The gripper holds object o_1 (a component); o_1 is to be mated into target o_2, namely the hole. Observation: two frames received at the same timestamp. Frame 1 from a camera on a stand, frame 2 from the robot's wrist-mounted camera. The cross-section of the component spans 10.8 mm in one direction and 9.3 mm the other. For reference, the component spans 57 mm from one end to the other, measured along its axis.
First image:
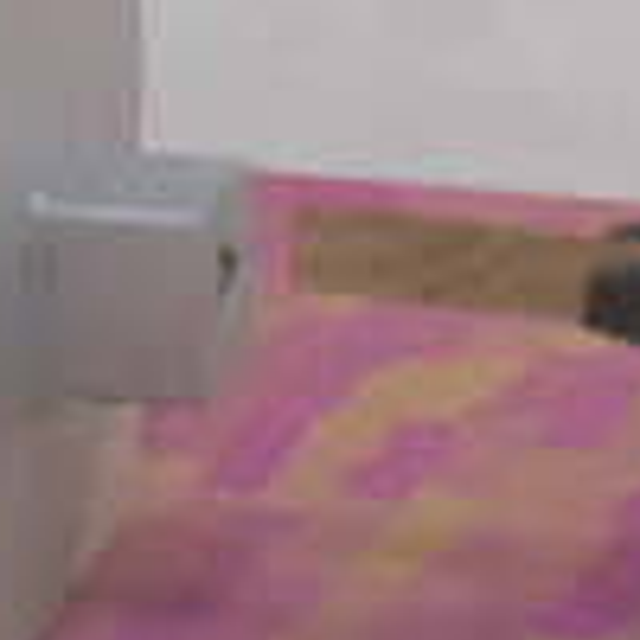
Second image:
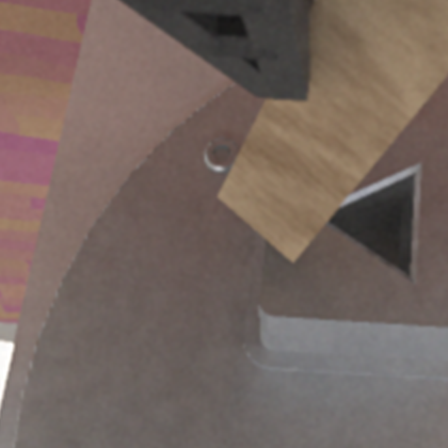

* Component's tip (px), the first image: [301, 239]
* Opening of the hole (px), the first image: [228, 282]
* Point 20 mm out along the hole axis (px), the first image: [394, 292]
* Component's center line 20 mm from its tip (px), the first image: [456, 258]
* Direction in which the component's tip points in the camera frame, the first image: [-0.93, -0.15, 0.34]
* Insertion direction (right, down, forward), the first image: [-0.98, -0.07, 0.16]
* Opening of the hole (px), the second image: [382, 219]
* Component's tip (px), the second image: [273, 210]
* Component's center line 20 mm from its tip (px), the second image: [315, 145]
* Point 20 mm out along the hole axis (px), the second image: [401, 156]
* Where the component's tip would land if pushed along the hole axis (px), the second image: [273, 227]
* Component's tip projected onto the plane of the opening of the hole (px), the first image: [250, 237]
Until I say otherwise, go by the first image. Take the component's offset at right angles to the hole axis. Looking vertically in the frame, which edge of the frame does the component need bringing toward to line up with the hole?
The bottom edge
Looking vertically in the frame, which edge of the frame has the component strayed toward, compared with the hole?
The top edge
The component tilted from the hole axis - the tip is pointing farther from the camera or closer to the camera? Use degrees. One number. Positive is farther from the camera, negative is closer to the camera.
11
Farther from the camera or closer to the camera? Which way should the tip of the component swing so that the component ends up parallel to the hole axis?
Closer
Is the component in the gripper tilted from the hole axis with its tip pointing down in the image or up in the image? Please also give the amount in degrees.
3° up
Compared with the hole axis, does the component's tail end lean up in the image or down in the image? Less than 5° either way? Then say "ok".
ok
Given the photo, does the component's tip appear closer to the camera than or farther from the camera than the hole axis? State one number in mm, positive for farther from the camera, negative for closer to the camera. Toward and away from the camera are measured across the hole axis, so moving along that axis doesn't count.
11.3
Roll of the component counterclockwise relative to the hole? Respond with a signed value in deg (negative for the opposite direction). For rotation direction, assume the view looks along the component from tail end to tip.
-4
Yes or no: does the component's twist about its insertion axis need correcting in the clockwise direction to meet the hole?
No
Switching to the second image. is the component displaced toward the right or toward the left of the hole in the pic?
toward the left
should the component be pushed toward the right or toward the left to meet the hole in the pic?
toward the right
